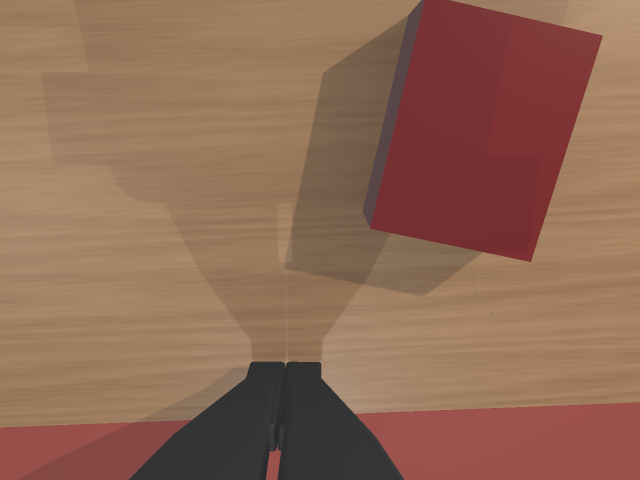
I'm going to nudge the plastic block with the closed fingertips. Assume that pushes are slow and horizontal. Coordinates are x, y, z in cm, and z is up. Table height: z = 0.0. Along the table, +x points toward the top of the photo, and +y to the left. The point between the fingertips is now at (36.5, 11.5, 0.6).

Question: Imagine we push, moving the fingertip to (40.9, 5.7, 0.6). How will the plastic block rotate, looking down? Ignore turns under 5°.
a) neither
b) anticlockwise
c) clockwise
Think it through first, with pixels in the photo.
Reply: The push goes from (285, 372) to (494, 225).
In the photo, it goes mostly right.
The center of mass is at (467, 134). Projected to the push's height, it's at (461, 133).
The push's line passes below the center of mass.
Pushing right, below the center of mass, turns it counterclockwise.
Answer: b

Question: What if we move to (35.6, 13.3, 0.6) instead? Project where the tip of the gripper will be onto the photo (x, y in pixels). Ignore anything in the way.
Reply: (228, 398)
